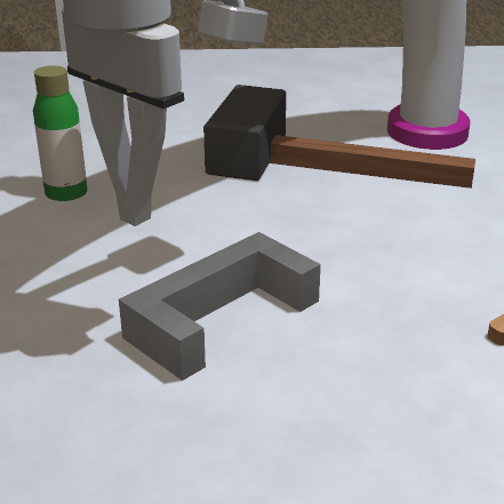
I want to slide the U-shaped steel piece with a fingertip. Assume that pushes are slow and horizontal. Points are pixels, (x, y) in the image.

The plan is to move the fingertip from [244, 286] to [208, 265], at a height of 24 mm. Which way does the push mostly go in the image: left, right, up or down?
left

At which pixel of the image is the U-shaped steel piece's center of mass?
[215, 295]

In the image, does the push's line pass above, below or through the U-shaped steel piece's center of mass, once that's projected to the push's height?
Above it

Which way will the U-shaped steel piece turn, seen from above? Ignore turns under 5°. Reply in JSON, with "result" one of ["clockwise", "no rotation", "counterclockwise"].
{"result": "counterclockwise"}
